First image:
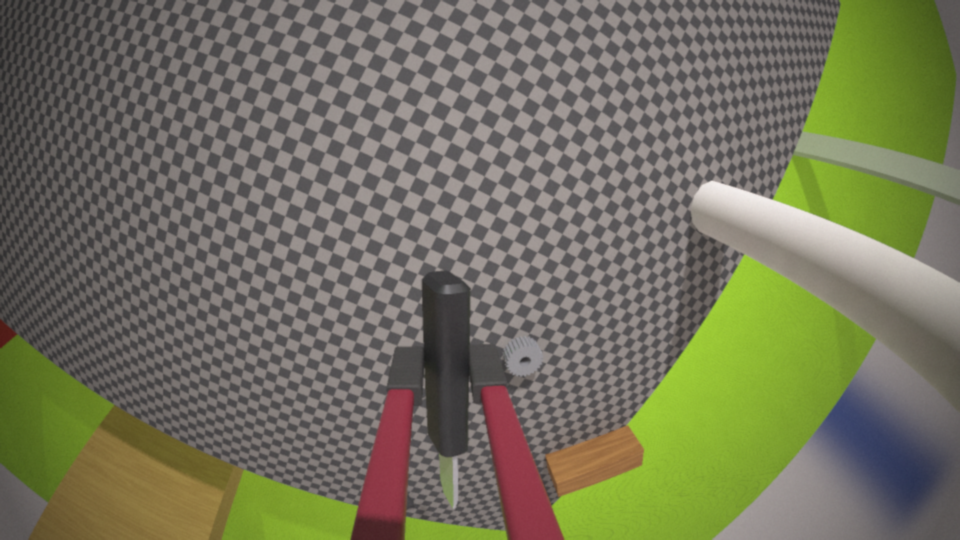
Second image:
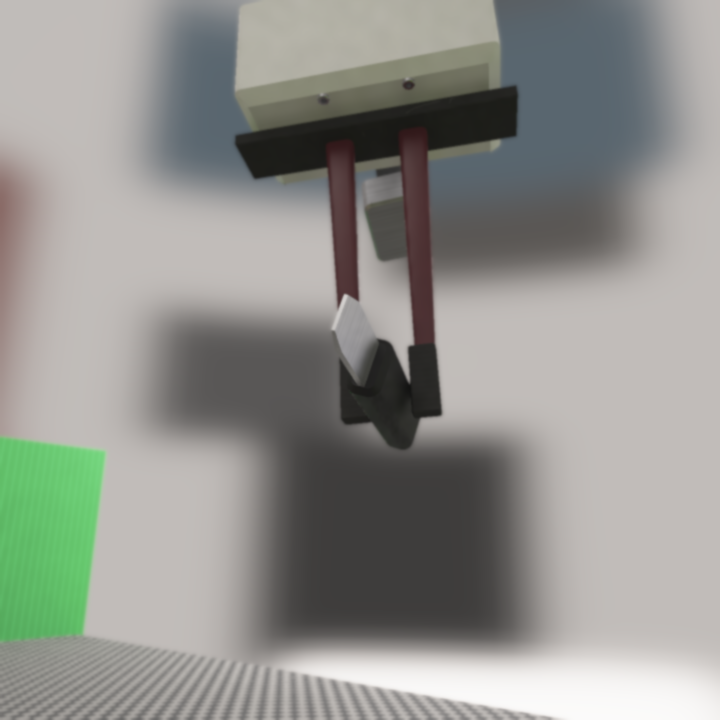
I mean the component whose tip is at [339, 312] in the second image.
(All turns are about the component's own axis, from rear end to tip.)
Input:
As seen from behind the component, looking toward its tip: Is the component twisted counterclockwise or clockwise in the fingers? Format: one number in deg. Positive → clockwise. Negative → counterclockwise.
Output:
-20.7
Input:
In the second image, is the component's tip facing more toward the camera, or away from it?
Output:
Toward
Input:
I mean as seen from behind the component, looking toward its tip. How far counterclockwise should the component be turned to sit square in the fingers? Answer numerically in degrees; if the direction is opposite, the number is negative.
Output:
-20.7
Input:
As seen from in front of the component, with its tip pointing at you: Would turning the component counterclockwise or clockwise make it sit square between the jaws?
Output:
Counterclockwise
